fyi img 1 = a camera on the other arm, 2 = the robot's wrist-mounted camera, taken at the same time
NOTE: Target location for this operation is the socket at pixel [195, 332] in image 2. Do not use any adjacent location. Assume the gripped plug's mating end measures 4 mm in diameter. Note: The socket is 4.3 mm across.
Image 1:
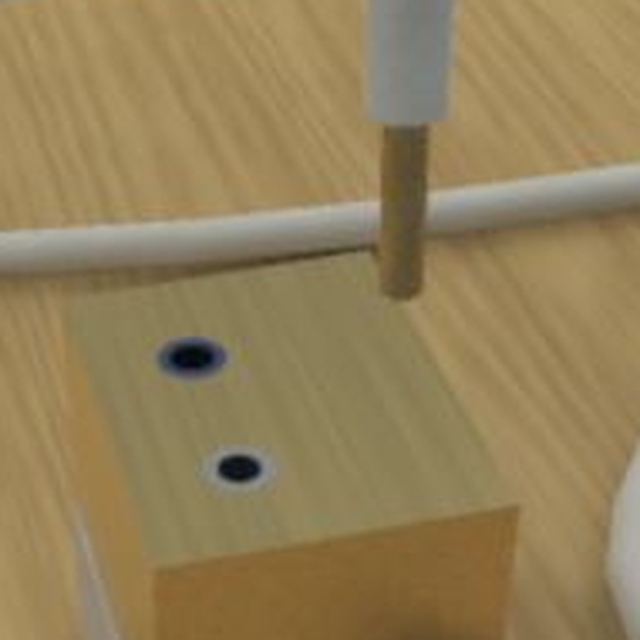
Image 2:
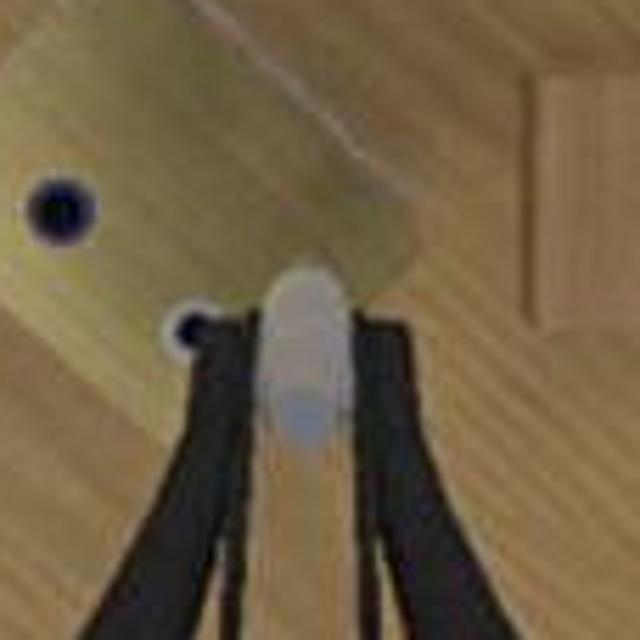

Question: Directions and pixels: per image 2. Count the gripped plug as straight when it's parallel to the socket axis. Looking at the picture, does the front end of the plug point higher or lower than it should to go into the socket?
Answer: lower
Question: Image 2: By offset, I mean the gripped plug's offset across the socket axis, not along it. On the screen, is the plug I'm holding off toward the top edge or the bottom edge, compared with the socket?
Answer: top
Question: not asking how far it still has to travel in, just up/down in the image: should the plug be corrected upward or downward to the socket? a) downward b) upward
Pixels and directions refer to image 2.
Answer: a
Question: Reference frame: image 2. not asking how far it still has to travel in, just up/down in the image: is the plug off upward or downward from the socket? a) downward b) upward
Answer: b
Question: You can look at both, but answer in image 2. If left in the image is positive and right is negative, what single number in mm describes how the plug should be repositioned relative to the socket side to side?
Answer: +10.8 mm
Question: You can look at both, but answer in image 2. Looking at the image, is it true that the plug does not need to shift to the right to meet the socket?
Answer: Yes
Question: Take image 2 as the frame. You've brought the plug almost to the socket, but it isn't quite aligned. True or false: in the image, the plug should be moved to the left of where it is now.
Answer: True
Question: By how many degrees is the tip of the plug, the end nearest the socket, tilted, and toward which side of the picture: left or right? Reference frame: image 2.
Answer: 3° to the right
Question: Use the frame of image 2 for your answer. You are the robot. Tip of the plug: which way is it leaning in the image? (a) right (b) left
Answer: a
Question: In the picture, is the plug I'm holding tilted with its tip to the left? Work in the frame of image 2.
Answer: No
